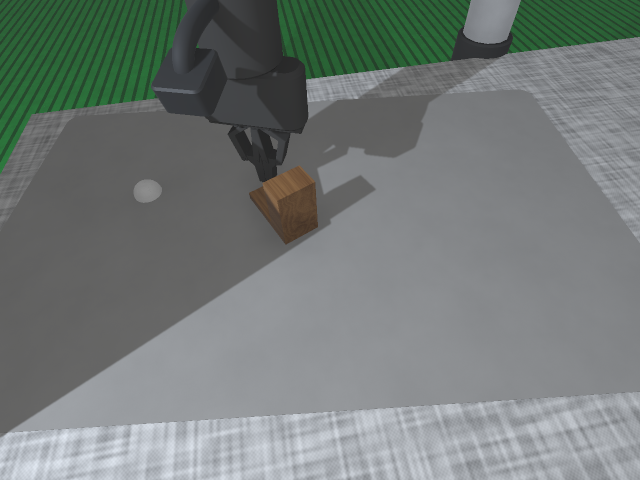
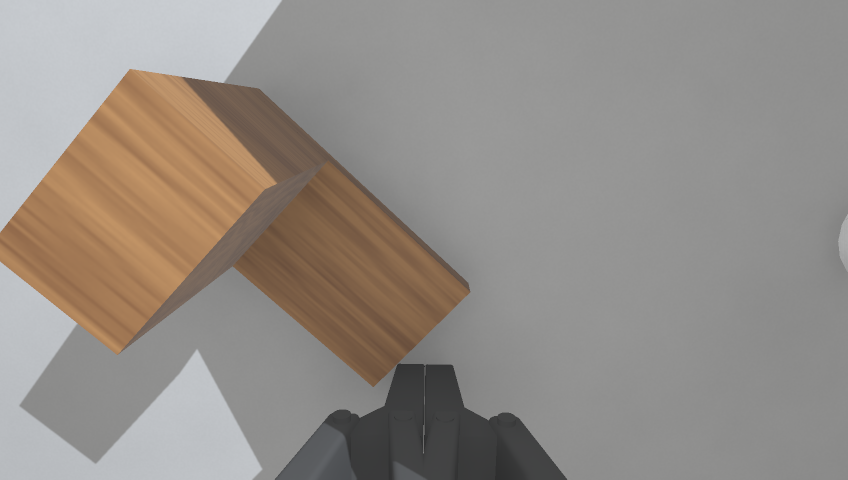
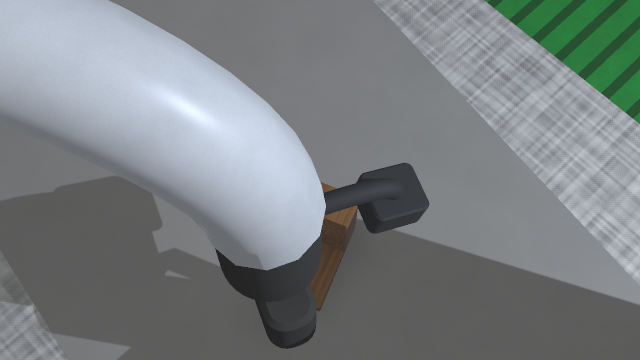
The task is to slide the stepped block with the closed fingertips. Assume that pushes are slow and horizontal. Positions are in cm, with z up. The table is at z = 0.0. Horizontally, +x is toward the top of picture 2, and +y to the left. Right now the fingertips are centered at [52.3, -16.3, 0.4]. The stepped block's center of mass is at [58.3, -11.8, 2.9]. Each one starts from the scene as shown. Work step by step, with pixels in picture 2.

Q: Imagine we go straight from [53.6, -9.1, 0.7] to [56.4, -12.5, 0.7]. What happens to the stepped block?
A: Center of mass: [240, 212]
Path: [187, 352] to [293, 263]
Looking along the push, its line passes 1.9 cm right of the center of mass.
Pushing on the right turns it counterclockwise.
Answer: It slides, and turns counterclockwise by about 30° (seen from above).

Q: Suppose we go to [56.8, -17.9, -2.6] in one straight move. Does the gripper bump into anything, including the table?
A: Path of the gripper's tip: [424, 389] to [471, 226]
Height above the table: 0.4 cm to -2.6 cm
After 0.4 cm, a finger hits the stepped block at [391, 381].
Answer: Yes.

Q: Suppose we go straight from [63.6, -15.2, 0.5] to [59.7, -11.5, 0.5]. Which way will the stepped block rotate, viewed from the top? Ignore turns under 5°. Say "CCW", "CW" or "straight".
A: Center of mass: [240, 212]
Path: [381, 1] to [252, 149]
Looking along the push, its line passes 1.2 cm right of the center of mass.
Pushing on the right turns it counterclockwise.
Answer: CCW

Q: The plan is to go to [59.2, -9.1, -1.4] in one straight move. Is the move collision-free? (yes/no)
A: Path of the gripper's tip: [424, 389] to [197, 160]
Height above the table: 0.4 cm to -1.4 cm
After 0.1 cm, a finger hits the stepped block at [383, 393].
Answer: no

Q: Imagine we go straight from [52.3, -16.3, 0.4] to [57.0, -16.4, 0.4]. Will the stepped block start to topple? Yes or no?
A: Center of mass: [240, 212]
Path: [424, 389] to [427, 240]
The push is 0.4 cm up, and the edge of the base is 2.3 cm past the center of mass.
Tipping takes table friction over about 5.8, and most tables have less.
Answer: No
